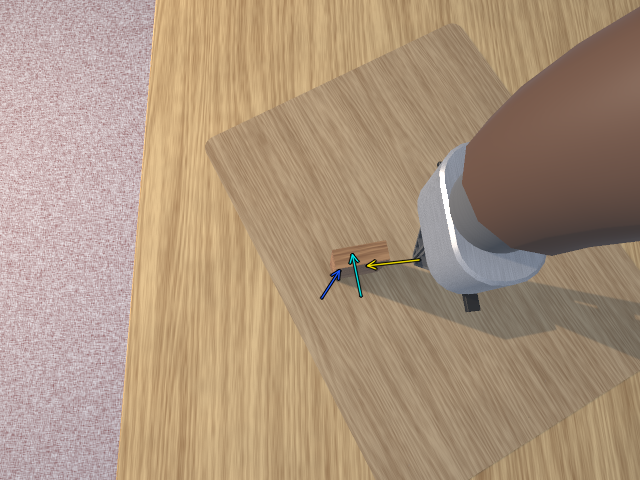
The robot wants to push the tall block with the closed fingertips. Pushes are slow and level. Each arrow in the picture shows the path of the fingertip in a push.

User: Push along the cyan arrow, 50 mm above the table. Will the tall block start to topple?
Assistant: Yes.

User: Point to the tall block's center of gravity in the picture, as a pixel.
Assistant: (357, 261)
